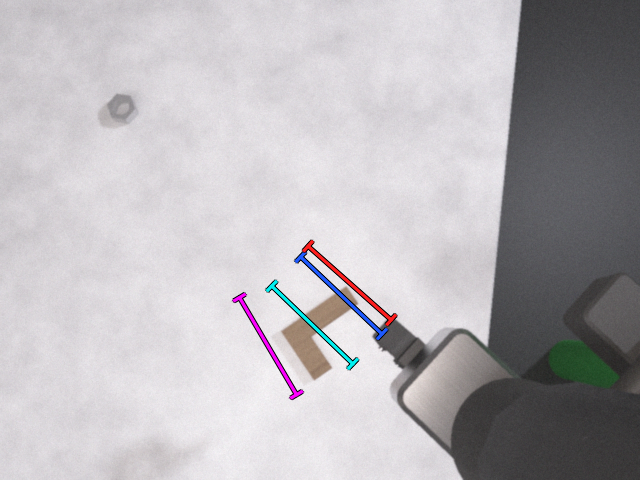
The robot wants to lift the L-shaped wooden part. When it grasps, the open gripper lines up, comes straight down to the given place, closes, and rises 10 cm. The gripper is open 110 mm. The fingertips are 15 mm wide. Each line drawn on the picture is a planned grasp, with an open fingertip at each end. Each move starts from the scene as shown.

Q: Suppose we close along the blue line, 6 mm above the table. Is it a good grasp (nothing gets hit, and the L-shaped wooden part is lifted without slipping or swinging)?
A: Yes.

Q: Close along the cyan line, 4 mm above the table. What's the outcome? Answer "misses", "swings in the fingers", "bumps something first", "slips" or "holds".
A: holds

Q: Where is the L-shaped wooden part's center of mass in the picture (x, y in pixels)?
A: [317, 330]
